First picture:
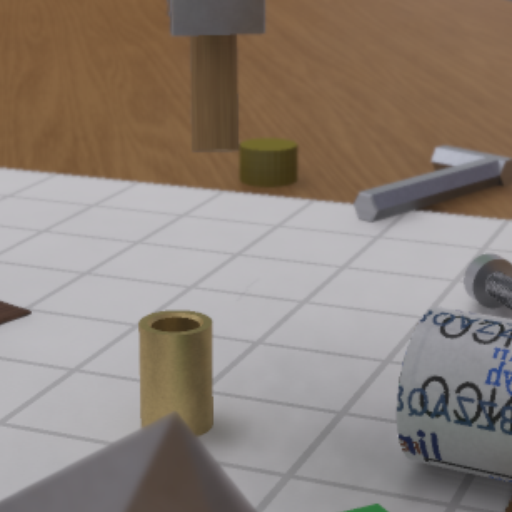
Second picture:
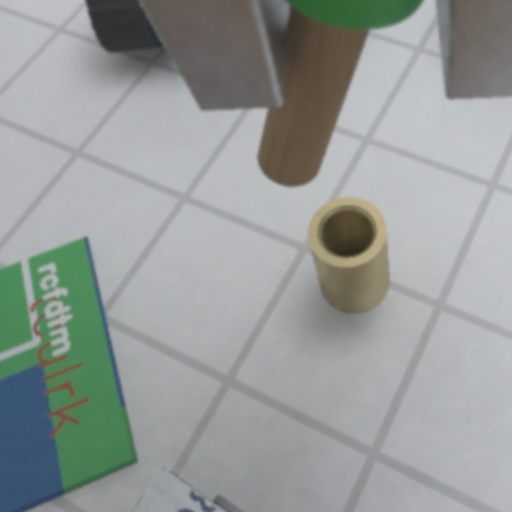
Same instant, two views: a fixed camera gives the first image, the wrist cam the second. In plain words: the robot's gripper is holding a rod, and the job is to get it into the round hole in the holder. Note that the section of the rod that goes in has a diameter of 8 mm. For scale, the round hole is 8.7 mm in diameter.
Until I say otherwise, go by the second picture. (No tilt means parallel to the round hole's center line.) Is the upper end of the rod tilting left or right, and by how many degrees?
Right, 17 degrees
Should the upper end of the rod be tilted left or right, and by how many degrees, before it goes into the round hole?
Left, 17 degrees
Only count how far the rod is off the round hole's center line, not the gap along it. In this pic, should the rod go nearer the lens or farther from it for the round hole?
Farther
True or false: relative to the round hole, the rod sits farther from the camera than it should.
False
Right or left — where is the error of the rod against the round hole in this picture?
Left
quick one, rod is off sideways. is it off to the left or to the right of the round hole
to the left
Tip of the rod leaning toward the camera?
No
